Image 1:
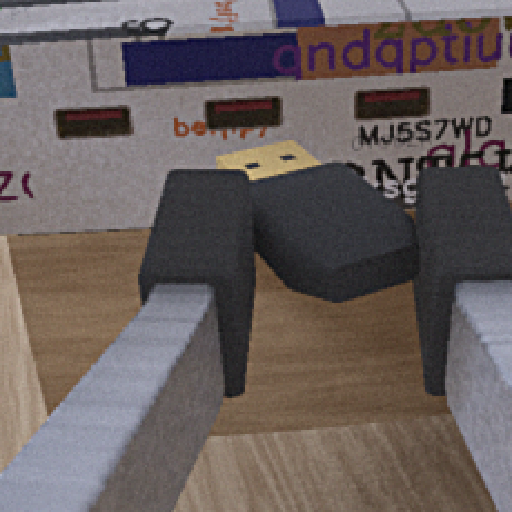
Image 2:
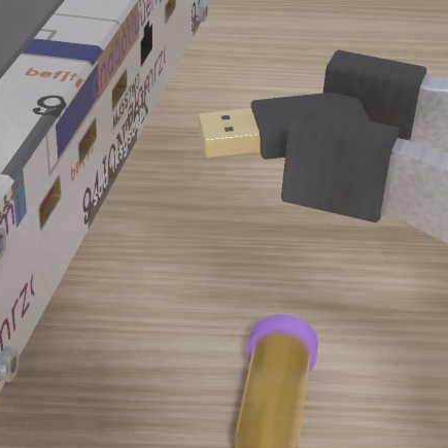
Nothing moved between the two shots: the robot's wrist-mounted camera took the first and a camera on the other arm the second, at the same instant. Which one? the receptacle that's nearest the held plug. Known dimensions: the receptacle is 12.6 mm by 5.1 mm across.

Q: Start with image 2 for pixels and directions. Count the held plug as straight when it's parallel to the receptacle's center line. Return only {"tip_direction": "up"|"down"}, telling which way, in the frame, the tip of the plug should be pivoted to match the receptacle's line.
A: {"tip_direction": "up"}
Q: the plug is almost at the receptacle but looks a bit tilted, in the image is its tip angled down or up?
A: its tip is angled down.
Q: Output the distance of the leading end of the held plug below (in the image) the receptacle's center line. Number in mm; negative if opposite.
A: -4.3
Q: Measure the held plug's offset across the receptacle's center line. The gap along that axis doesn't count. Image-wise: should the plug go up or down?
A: Down
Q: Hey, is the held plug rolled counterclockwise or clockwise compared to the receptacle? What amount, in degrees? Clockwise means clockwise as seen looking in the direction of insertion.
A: 0 degrees
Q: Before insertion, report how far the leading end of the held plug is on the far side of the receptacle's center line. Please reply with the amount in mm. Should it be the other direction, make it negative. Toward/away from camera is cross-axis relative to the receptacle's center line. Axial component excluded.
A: -1.5
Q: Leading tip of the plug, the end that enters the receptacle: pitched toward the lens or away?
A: Toward the lens
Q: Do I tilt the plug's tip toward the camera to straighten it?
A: No.
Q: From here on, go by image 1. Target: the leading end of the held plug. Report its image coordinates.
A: (255, 161)
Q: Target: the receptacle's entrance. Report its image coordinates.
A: (243, 113)
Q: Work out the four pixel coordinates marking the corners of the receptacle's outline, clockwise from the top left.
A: (205, 102), (279, 97), (280, 124), (207, 129)
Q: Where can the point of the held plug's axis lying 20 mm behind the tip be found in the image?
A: (315, 218)
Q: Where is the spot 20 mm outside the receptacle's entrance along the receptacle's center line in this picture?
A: (249, 170)
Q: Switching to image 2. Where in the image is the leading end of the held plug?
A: (201, 135)
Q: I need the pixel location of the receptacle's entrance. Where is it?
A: (87, 141)
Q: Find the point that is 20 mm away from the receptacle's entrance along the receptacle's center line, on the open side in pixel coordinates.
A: (175, 152)
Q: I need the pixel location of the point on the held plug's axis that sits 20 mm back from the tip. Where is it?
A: (293, 125)
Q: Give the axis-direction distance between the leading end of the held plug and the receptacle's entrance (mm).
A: 25.5
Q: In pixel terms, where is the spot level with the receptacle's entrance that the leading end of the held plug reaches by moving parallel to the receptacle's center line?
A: (87, 121)
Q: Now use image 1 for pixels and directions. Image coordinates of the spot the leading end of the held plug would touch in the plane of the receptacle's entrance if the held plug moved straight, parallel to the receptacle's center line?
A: (247, 89)
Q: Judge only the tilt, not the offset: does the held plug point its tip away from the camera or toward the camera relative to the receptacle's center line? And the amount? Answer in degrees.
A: 3 degrees away
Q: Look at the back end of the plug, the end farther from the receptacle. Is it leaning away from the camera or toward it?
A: Toward it
